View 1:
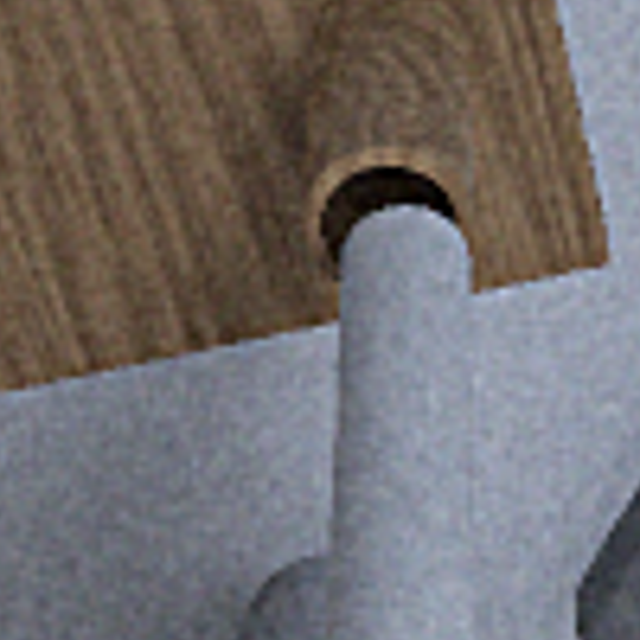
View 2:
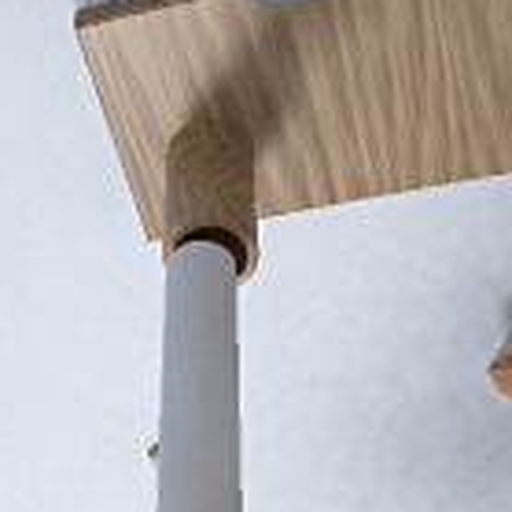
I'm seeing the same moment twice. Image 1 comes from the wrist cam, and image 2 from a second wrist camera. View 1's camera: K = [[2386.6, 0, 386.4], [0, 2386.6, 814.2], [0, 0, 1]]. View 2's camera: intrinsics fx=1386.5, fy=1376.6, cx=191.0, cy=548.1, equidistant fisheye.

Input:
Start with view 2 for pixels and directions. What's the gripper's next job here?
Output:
Move the held tube 1 mm to the right and 1 mm away from the viewer. Then push it straight in.
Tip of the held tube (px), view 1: [405, 261]
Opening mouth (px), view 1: [388, 226]
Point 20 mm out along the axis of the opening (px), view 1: [386, 374]
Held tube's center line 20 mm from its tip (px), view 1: [404, 414]
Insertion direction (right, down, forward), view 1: [0.01, -0.73, 0.68]
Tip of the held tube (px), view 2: [200, 270]
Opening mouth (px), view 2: [210, 257]
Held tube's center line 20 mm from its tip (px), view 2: [200, 356]
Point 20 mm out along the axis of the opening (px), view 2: [210, 340]
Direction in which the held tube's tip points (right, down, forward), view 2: [0.01, -0.73, 0.68]
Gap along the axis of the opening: 4 mm
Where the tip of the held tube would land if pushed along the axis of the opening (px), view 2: [200, 254]
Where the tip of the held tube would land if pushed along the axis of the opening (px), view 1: [405, 232]
